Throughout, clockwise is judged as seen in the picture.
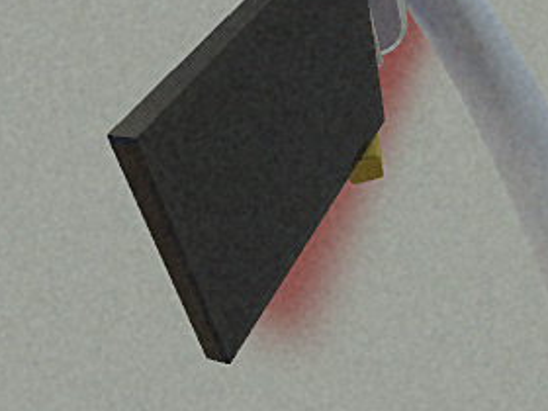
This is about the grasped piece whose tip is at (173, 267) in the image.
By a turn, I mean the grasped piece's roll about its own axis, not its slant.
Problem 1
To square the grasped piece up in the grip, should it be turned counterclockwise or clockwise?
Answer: counterclockwise
